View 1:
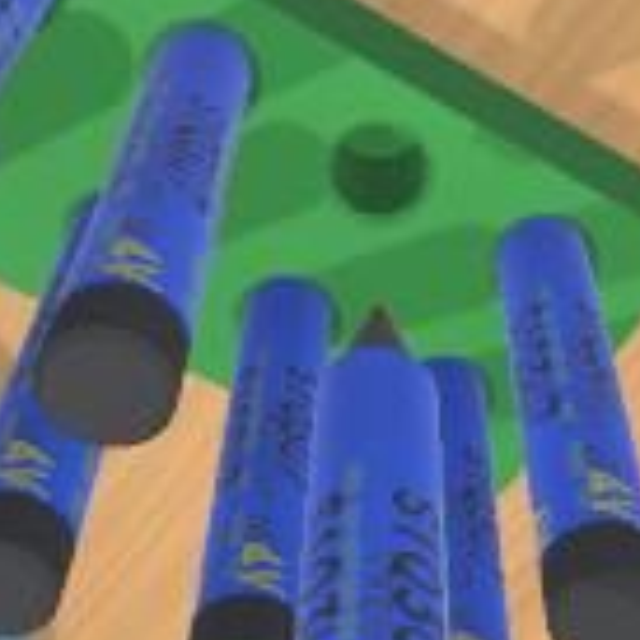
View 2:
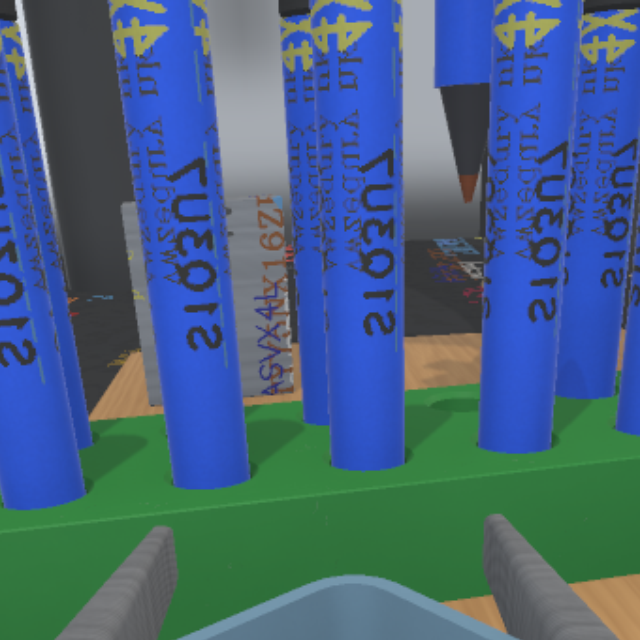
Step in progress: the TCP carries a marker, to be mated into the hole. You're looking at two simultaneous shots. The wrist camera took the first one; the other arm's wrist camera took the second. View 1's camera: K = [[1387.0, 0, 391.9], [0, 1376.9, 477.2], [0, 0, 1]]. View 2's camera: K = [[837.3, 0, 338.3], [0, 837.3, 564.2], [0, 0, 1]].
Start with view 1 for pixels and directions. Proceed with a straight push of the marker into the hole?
Yes. It's lined up and straight, so guide it straight in.
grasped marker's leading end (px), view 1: (378, 309)
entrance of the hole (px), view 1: (378, 174)
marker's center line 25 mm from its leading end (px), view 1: (376, 419)
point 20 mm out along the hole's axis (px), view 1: (378, 233)
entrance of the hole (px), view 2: (462, 401)
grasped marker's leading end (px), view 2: (467, 202)
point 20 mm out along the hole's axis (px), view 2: (464, 310)
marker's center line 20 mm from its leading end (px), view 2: (470, 90)
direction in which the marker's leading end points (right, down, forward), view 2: [0.04, 0.90, 0.44]
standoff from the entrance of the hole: 4.14 cm
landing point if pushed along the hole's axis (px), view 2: (462, 401)
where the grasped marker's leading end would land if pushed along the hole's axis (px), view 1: (379, 174)
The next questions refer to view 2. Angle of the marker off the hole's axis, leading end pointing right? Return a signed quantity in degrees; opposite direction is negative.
0
